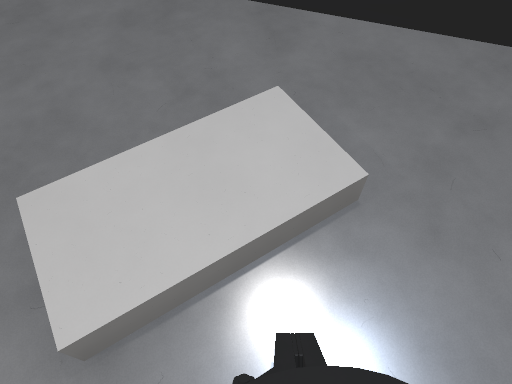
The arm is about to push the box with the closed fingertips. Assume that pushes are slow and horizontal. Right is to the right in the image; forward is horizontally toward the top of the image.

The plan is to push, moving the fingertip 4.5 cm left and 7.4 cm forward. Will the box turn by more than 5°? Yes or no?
No
